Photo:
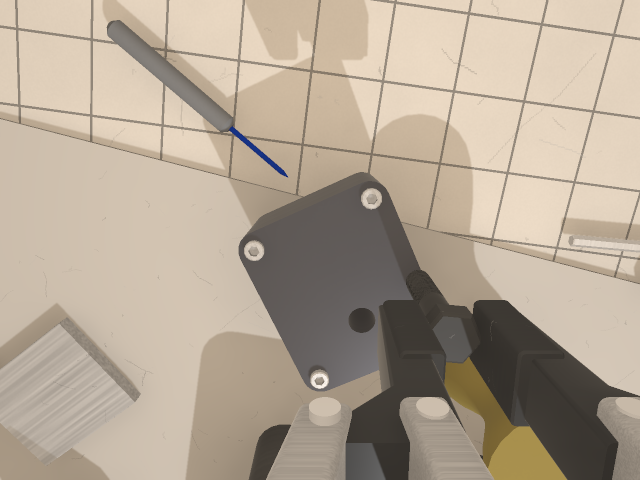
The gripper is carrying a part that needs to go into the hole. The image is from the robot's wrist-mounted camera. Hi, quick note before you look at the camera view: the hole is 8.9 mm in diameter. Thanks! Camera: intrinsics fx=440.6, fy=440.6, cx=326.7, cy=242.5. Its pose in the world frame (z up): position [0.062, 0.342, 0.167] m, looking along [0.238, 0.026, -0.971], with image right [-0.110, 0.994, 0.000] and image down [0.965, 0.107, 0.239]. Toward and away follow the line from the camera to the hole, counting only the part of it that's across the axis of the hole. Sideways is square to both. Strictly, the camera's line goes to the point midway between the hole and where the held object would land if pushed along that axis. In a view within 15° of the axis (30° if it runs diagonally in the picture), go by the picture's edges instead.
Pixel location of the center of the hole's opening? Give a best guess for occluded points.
(361, 320)
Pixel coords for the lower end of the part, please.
(417, 281)
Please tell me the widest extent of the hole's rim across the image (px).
27 px
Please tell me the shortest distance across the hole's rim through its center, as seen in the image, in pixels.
25 px
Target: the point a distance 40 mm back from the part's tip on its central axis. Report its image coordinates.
(452, 338)
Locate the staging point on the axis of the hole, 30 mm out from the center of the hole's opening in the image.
(370, 367)
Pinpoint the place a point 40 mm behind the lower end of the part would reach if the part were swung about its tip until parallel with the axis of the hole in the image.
(452, 337)
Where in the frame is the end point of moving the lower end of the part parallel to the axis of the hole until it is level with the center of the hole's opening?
(417, 280)
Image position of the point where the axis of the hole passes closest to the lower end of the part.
(362, 321)
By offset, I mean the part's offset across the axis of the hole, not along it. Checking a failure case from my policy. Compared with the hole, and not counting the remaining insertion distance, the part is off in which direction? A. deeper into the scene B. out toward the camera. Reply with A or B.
B
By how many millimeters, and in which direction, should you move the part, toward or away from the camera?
6.7 mm away from the camera
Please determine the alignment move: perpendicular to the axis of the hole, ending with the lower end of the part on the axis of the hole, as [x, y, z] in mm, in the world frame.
[15.7, -15.8, 0.0]
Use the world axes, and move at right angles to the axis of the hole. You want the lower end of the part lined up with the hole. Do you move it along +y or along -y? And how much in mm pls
-y, 15.8 mm
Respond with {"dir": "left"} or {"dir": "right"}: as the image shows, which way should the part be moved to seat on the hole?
{"dir": "left"}
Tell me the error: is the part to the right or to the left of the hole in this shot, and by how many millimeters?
To the right, 21.2 millimeters
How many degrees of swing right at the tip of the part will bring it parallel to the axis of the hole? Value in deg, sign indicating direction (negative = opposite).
0
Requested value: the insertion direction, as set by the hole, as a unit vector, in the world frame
[0.00, 0.00, -1.00]
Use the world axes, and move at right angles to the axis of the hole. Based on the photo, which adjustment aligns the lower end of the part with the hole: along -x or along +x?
+x
